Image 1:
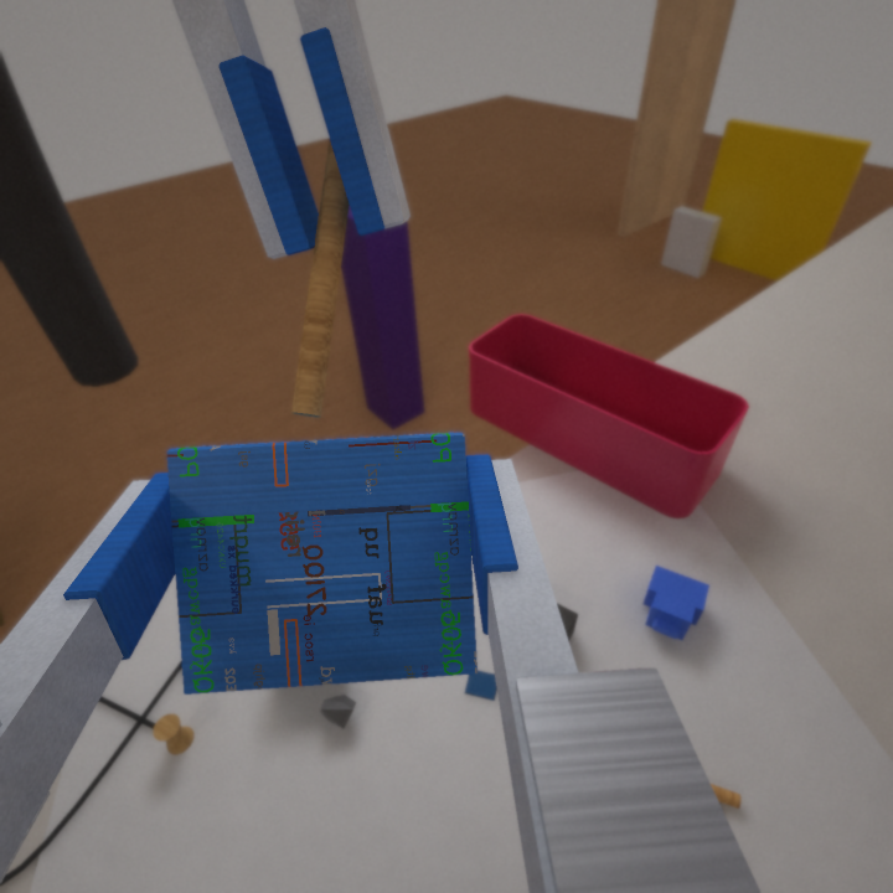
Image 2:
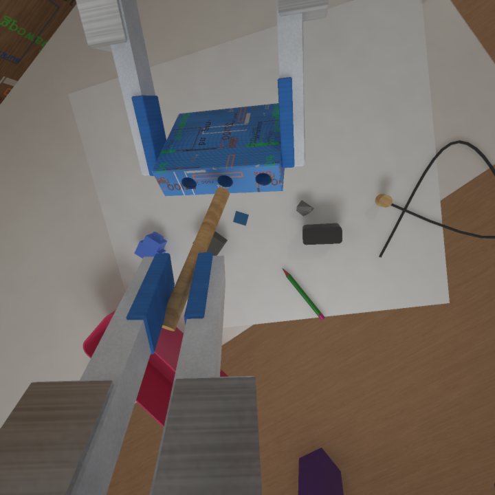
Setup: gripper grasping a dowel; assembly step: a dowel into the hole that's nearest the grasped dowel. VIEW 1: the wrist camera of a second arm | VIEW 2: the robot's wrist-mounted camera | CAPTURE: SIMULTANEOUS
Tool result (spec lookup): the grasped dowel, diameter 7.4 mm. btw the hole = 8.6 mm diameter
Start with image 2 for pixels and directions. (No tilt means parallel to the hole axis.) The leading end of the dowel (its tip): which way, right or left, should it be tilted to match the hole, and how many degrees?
Left, 7°

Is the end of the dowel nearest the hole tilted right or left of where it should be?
right

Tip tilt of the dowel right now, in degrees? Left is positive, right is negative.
-7°

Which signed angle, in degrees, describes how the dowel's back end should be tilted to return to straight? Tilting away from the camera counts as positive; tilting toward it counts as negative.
-9°

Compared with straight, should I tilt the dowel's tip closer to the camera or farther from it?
Farther from the camera.

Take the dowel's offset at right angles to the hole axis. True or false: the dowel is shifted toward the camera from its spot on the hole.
False

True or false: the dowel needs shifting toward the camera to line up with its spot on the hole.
True
